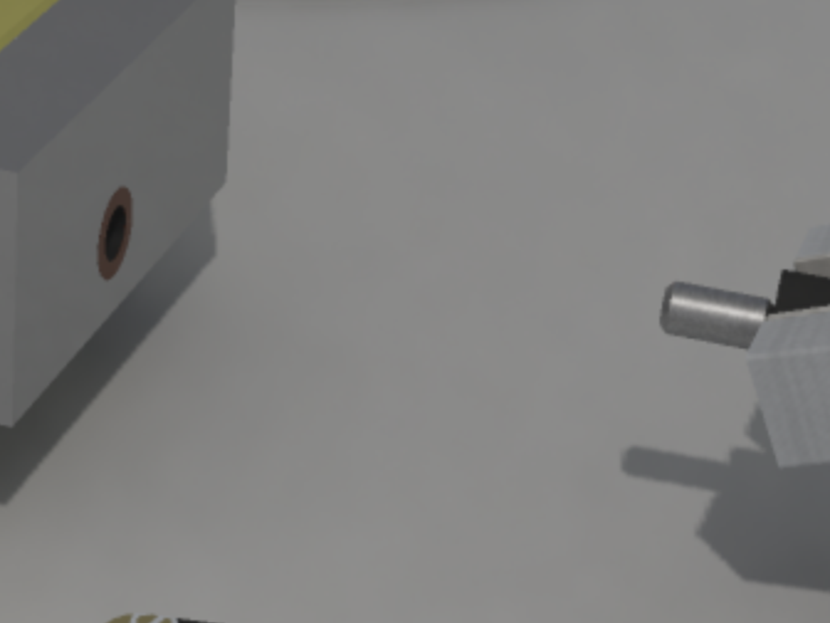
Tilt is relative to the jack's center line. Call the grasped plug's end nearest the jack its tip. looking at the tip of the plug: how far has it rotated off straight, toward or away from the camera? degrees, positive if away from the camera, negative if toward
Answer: -5°
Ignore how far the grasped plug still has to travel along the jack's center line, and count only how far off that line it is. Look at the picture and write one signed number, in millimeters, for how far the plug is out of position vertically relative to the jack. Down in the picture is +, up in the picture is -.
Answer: -3.7 mm
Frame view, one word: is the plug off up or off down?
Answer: up
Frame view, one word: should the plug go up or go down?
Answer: down
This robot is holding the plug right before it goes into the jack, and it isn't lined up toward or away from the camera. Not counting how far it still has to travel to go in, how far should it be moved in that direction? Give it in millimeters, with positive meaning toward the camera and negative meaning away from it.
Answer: -1.7 mm
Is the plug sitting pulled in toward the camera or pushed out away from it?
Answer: Pulled in toward the camera, 1.7 mm.
